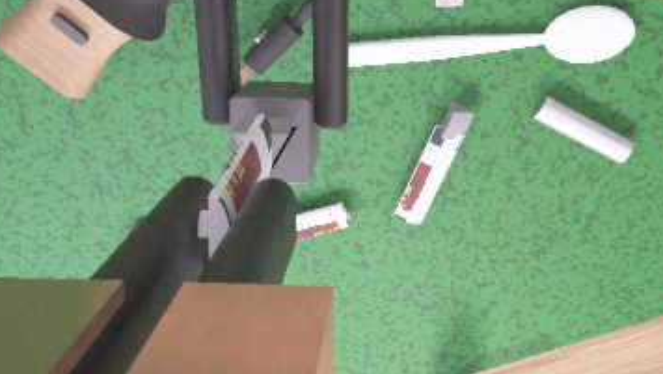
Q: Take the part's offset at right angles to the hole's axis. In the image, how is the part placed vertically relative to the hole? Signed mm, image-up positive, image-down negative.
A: +2.6 mm
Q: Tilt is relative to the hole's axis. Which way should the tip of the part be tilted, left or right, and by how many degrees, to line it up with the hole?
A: Right, 2 degrees
